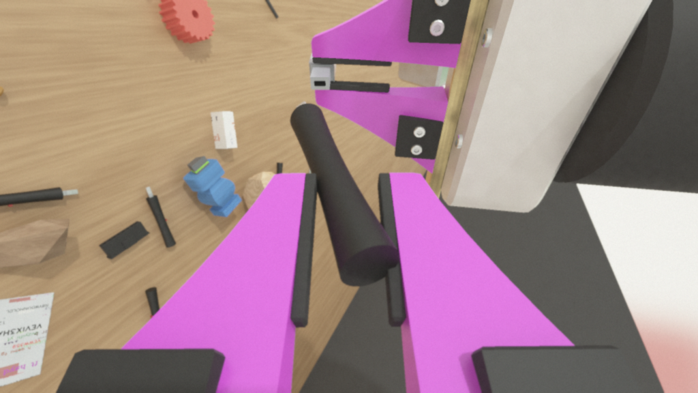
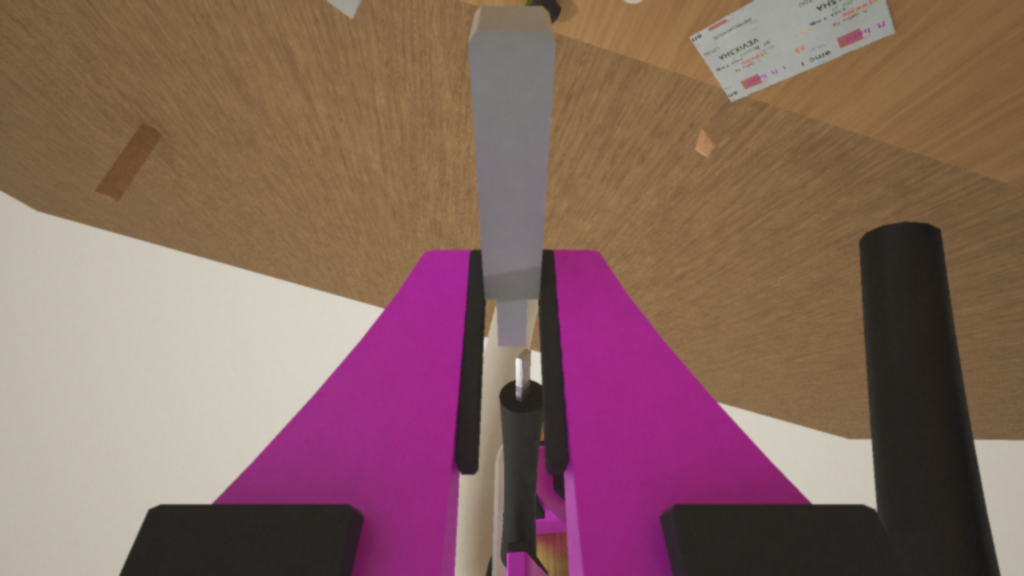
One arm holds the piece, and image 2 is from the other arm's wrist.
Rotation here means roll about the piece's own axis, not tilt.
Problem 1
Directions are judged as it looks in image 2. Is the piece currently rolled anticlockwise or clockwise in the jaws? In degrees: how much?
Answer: Clockwise, 30°
